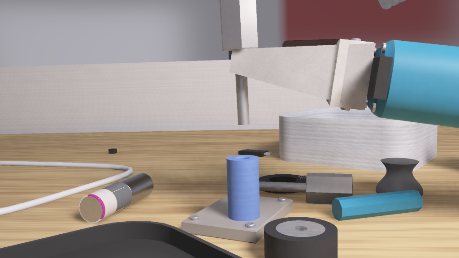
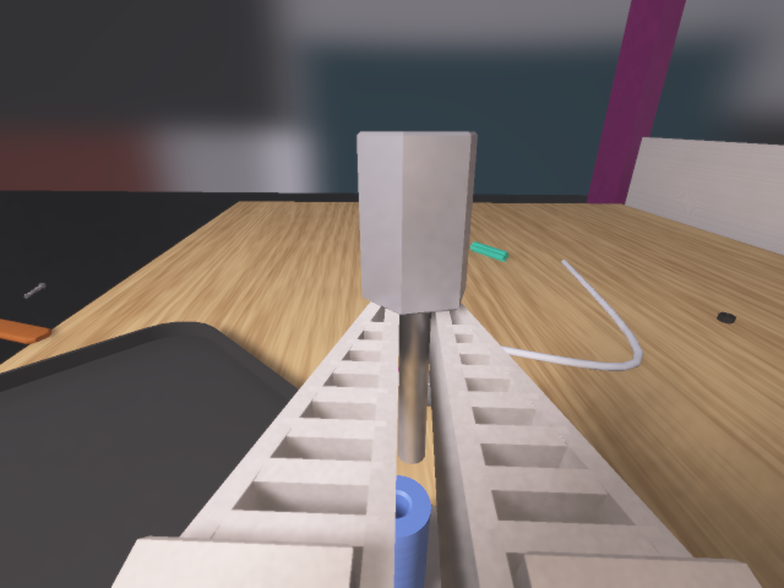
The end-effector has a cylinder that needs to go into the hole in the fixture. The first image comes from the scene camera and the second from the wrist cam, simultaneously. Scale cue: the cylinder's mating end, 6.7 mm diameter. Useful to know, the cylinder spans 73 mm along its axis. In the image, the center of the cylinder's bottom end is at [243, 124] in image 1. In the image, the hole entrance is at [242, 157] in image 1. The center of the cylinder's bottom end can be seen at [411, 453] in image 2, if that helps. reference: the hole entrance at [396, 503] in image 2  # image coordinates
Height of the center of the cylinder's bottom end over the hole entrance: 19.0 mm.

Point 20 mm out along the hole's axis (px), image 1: [241, 123]
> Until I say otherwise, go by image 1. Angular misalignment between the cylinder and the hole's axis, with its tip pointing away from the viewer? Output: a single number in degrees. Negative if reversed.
1
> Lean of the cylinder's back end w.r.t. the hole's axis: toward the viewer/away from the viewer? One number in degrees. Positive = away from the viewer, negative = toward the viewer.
-1
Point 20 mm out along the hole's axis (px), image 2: [398, 447]
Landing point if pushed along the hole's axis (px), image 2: [408, 506]
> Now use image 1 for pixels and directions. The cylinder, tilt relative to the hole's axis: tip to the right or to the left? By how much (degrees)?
Right, 2°
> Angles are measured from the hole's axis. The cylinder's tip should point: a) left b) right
a
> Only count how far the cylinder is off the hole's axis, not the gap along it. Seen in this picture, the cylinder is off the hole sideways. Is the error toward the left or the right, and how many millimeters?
Toward the right, 1 mm
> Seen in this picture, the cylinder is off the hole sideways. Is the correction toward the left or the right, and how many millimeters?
Toward the left, 1 mm
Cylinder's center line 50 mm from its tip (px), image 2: [416, 258]
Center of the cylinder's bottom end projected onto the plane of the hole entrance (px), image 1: [244, 156]
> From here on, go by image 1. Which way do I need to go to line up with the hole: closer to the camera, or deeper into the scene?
Closer to the camera.
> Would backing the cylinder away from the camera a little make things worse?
Yes
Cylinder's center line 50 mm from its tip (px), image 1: [239, 36]
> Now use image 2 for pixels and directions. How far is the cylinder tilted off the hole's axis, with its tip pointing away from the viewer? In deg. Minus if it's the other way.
-1
